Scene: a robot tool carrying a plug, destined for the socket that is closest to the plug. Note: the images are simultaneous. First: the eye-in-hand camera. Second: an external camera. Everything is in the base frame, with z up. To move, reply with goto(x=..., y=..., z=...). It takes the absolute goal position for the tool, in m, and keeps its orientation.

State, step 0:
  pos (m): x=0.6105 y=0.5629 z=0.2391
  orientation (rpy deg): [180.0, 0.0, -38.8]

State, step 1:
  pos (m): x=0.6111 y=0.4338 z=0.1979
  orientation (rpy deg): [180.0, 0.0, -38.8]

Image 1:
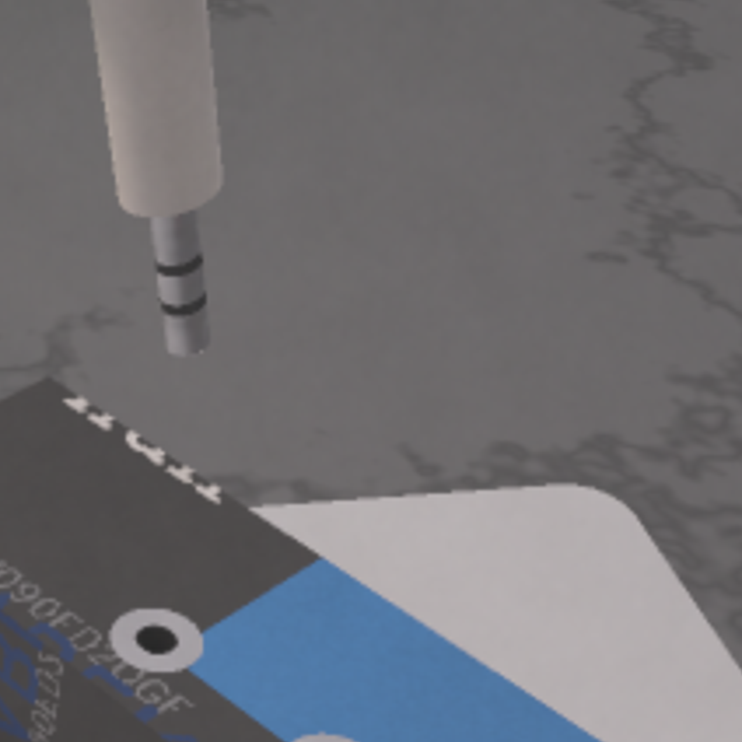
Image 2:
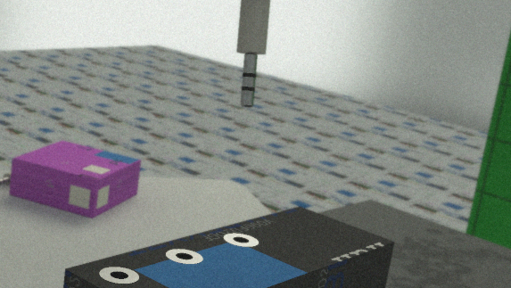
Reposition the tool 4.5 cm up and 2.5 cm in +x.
goto(x=0.6361, y=0.4338, z=0.2429)
